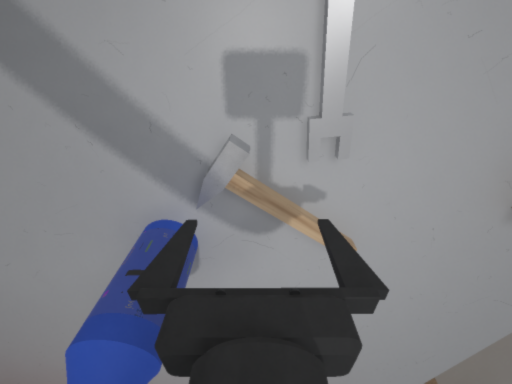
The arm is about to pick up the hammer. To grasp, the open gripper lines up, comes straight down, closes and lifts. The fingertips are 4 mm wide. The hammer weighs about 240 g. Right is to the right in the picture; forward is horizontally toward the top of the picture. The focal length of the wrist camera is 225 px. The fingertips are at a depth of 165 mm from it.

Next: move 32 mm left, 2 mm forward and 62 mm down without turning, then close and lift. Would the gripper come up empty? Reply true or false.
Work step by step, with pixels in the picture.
Open fingertips: [177, 179] and [269, 178]
Their height above the table: 15 mm
Way in: clear.
The fingers overlap it by 6 mm from their tips.
Width at the pads: 40 mm
Once gripped, the pads press on it about 35° from head-on.
Weight: about 240 g
Center of mass: [232, 176], 10 mm horizontally from the middle of where it's gripped
The pads can hold that.
Answer: false

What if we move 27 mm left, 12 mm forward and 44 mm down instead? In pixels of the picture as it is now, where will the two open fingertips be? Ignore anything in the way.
[176, 178] and [277, 177]

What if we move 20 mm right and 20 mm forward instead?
[222, 198] and [351, 198]
